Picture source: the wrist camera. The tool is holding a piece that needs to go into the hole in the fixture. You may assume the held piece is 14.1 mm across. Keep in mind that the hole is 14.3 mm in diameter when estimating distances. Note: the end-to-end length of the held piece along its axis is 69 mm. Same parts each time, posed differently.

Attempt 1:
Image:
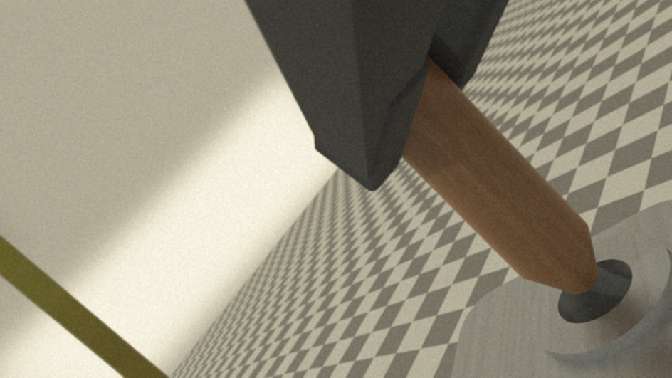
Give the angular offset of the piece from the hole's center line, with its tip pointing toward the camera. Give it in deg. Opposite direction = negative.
-2
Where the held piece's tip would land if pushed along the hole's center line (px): (592,290)

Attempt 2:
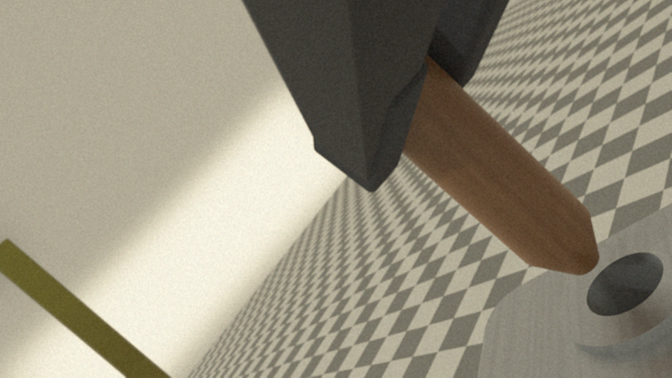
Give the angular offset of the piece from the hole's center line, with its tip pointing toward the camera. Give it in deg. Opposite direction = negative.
-8
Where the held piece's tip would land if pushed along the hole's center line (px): (605,282)

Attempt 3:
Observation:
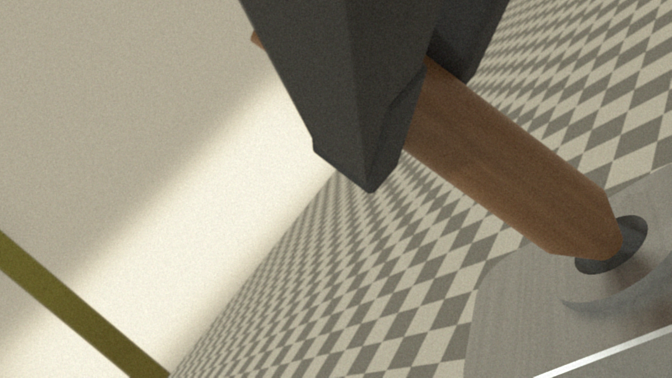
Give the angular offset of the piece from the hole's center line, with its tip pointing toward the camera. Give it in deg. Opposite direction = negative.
-5
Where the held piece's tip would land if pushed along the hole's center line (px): (614,252)

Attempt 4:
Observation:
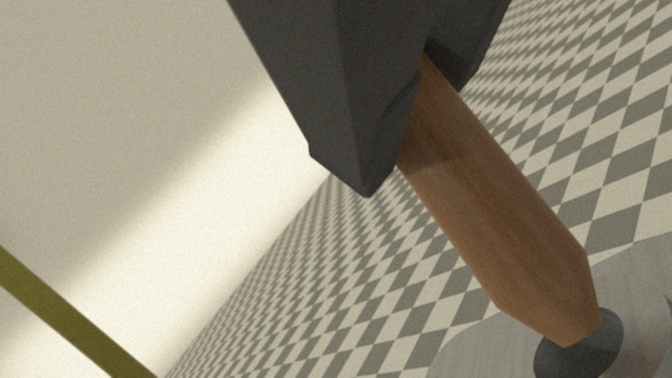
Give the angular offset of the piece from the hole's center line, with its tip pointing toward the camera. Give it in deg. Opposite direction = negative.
29
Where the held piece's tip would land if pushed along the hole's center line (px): (599,351)

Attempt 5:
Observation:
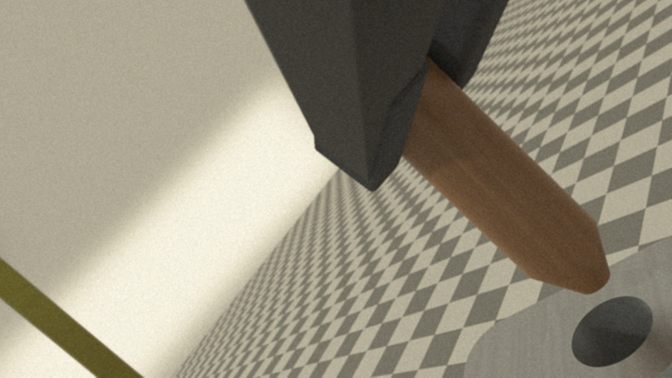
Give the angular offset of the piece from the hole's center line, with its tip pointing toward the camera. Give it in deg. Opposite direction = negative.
2
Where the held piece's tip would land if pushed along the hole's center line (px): (618,304)

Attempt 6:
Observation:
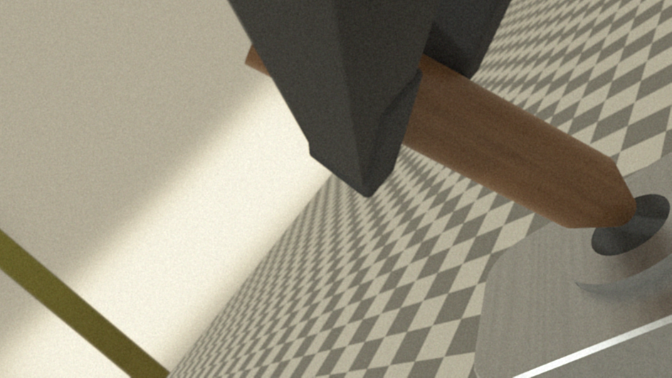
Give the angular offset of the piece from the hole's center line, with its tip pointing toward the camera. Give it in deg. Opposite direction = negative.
-11
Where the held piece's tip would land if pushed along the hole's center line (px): (625,215)

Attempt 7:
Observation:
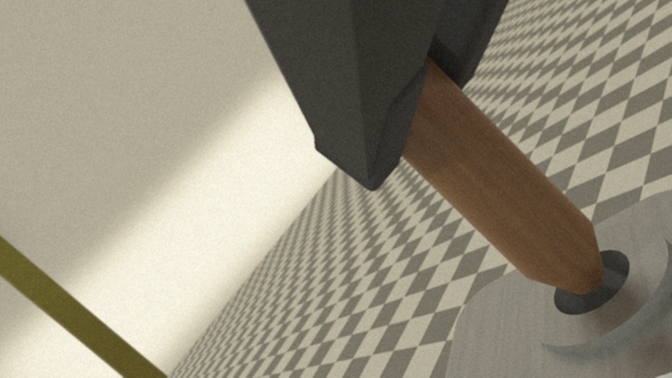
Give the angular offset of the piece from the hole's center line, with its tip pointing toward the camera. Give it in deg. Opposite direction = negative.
0
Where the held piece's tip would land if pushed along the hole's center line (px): (589,281)

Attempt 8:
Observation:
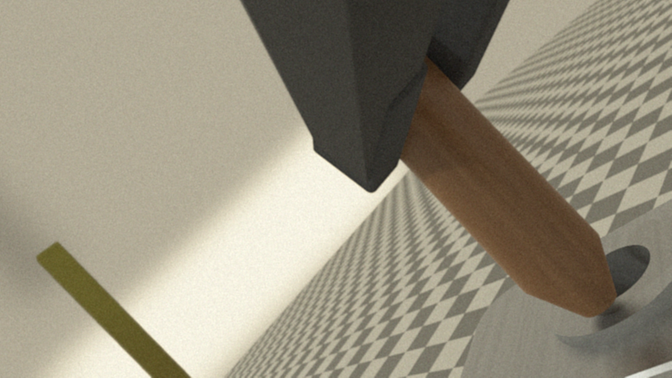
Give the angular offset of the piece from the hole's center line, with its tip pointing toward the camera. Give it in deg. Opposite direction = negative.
6
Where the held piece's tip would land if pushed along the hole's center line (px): (605,310)
